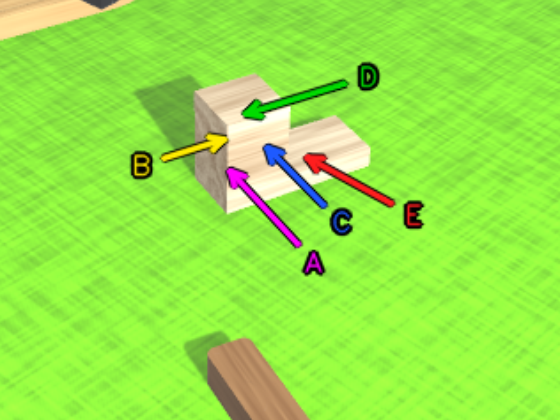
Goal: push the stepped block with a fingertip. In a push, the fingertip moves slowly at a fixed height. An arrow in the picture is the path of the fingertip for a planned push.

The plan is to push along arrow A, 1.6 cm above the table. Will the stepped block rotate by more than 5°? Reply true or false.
true
